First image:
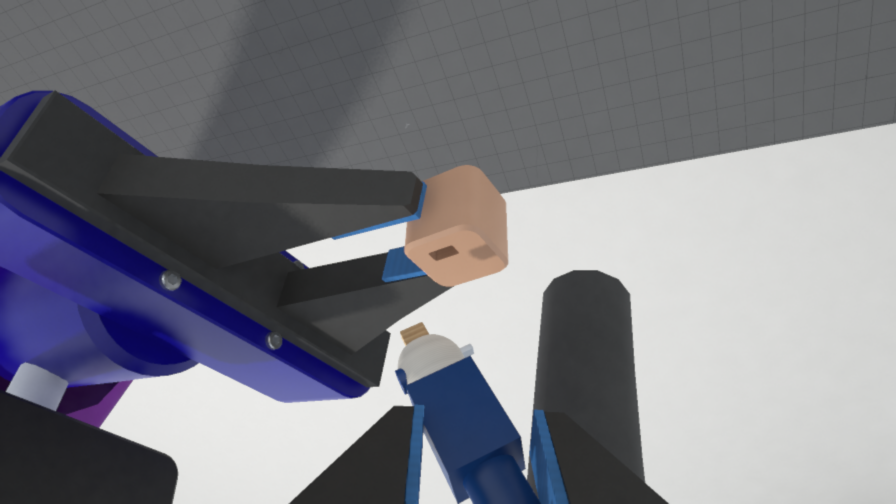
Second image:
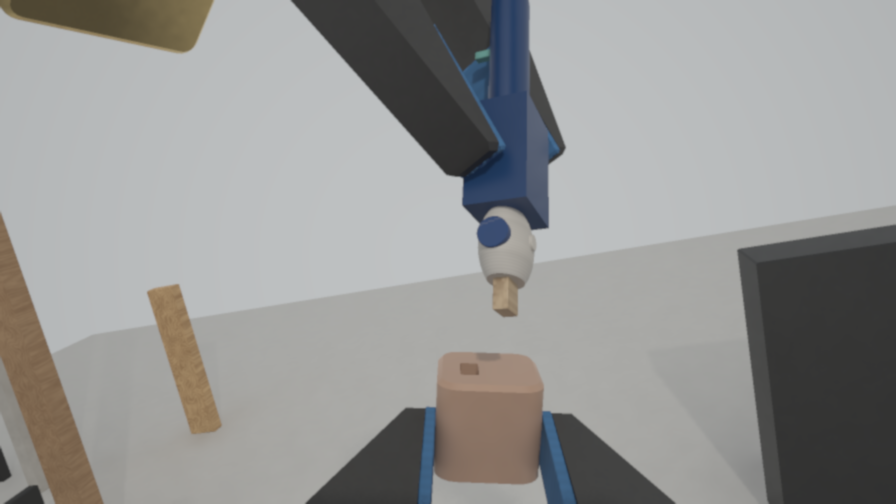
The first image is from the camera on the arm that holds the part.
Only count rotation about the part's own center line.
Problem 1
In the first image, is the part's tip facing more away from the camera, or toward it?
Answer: away
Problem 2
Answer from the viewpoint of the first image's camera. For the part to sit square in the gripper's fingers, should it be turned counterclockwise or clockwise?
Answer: clockwise
